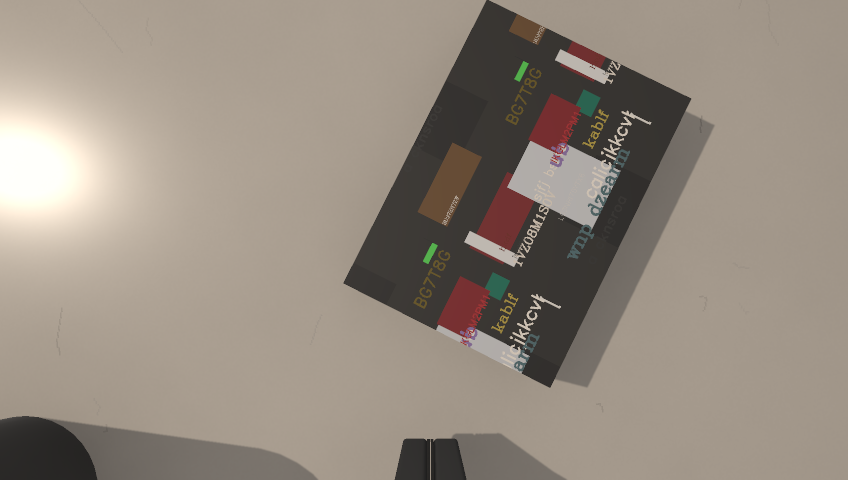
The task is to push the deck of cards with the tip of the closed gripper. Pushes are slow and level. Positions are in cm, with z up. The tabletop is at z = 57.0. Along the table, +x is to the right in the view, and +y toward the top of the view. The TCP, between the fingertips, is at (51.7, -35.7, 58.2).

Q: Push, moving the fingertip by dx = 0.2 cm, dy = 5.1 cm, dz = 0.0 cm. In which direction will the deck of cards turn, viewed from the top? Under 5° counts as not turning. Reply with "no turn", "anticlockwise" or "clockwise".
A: clockwise
